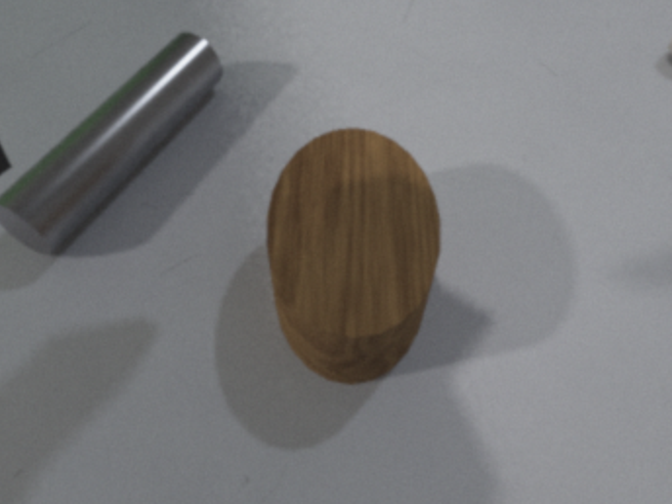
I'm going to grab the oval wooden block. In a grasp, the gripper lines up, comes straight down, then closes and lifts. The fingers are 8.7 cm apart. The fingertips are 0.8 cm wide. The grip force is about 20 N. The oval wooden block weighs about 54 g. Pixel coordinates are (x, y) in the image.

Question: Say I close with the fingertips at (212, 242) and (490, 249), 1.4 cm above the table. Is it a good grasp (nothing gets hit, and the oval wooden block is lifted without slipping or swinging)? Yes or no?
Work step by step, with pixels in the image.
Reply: Way in: clear.
The fingers overlap it by 1.6 cm from their tips.
Width at the pads: 4.9 cm
Once gripped, the pads press on it head-on.
Weight: about 54 g
Center of mass: (352, 251), 0.2 cm horizontally from the middle of where it's gripped
The pads can hold that.
Answer: Yes
